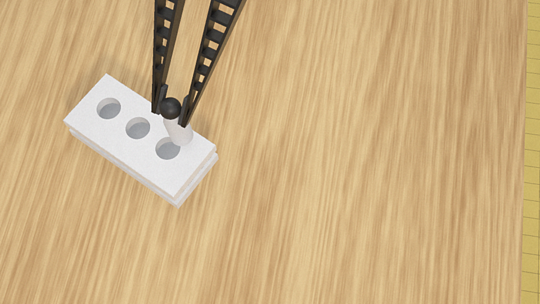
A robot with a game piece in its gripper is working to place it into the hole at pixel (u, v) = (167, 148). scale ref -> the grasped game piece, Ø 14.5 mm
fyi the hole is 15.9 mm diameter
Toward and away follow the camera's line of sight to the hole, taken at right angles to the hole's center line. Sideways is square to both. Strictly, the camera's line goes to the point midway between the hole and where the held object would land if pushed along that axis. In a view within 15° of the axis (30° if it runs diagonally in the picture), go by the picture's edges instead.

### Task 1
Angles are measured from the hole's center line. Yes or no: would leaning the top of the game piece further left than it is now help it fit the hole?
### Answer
no

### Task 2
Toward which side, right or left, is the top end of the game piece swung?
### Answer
left

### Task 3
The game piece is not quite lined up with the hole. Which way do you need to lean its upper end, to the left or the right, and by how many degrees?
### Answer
To the right, 2°

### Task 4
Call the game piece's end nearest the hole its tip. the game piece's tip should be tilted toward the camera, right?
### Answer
yes

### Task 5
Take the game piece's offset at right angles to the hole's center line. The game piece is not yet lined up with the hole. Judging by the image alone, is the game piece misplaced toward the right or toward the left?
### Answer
Toward the right

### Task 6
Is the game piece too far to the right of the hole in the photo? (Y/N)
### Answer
Y

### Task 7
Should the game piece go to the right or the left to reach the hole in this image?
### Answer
The left

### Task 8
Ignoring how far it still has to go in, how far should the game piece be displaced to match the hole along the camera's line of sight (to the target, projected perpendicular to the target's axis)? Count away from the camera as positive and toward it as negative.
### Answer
-3.6 mm

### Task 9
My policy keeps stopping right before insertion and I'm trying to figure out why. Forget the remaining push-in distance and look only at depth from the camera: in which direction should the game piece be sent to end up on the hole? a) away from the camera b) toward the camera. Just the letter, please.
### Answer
b
